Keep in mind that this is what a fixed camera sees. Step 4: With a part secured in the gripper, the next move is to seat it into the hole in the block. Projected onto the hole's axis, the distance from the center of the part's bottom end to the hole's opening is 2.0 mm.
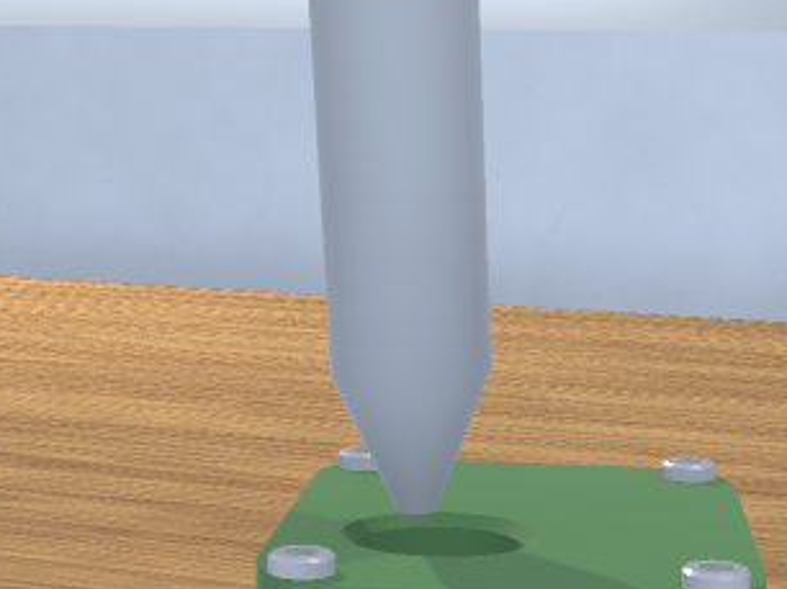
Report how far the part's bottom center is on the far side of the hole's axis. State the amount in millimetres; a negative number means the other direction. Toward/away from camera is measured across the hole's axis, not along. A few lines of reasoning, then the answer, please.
Bottom at [417, 509], hole at [439, 533]
Gap along the axis ≈ 2.0 mm
Pushed straight in, it lands at [416, 527]
Its miss has a component of 5.8 px away from the camera
Scale that way ≈ 2.04 px/mm
Offset = 5.8 / 2.04 = 2.8 mm
So: 2.8
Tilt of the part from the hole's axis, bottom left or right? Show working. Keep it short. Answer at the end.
Bottom at [417, 509]
50 mm back along its center line: [395, 43]
If it were straight, that would be at [425, 42]
The difference has a component of 28.8 px left
At about 9.66 px/mm, that's 28.8 / 9.66 = 3.0 mm
Its back end leans asin(3.0 / 50) = 3° that way, so its bottom points right
So: right
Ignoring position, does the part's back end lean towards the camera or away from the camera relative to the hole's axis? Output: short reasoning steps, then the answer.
If it were straight, the part would be seen about 78° from end-on
It's seen about 73° from end-on
Its back end leans 78 - 73 = 5° towards the camera, so its bottom points away from the camera
So: towards
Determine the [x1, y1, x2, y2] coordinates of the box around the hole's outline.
[353, 514, 524, 553]
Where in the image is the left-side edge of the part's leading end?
[397, 509]
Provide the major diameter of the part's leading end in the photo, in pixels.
39 px
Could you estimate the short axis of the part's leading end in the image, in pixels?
12 px
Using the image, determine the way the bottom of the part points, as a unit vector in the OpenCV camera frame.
[0.04, 0.95, 0.31]
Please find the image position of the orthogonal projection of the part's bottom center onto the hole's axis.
[439, 515]
